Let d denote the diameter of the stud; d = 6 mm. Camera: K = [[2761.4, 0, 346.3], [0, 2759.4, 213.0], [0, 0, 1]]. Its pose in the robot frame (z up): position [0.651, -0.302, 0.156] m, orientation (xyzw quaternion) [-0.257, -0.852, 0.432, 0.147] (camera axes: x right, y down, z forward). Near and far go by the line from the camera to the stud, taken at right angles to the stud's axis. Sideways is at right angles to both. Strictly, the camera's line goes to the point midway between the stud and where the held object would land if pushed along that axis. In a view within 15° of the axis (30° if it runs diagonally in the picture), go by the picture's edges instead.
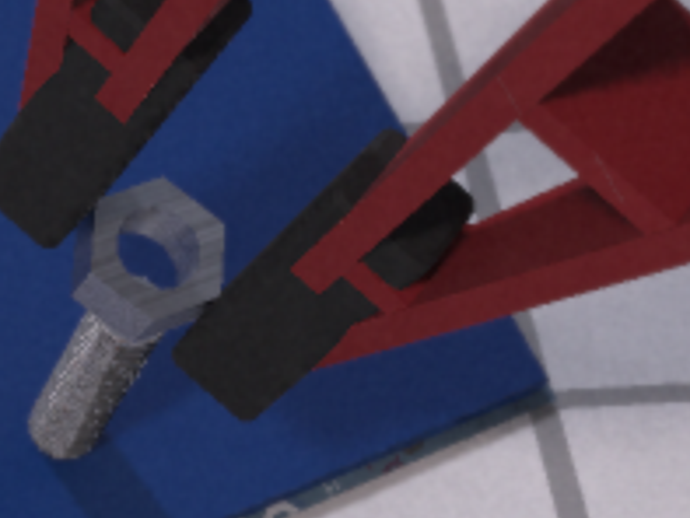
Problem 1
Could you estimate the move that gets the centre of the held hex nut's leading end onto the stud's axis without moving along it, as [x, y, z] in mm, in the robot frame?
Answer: [-1.8, 0.1, -0.1]
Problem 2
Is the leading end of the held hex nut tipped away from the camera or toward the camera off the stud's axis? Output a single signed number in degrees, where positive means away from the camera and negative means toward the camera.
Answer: 2.5
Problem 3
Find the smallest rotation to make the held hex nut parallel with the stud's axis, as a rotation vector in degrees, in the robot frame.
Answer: [6, 1, -1]
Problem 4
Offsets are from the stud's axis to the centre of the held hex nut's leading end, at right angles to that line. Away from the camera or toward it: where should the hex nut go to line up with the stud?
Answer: Away from it
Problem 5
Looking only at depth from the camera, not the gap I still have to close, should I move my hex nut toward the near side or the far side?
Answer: Toward the far side.
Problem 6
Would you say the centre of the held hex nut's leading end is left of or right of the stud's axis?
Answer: left
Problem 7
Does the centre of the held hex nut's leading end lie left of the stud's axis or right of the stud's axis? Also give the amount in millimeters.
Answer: 1.1 mm left
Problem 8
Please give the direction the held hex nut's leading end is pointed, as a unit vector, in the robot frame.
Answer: [0.02, -0.59, -0.80]
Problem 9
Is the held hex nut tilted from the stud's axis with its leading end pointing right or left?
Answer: left
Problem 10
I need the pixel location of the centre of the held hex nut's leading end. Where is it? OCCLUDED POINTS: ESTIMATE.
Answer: (136, 273)
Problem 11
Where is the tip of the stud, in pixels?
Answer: (132, 308)
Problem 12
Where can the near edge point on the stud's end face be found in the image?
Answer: (115, 338)
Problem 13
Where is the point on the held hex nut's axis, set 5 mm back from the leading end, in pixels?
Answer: (158, 248)
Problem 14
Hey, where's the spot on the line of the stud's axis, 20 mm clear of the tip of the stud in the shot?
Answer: (204, 186)
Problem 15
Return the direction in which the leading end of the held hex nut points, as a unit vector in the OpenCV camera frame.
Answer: [-0.38, 0.36, 0.85]
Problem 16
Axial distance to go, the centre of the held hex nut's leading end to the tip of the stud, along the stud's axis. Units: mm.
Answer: 7.3 mm
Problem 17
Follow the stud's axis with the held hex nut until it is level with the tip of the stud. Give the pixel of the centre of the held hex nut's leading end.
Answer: (111, 315)
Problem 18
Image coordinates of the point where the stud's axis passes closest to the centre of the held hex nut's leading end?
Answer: (157, 266)
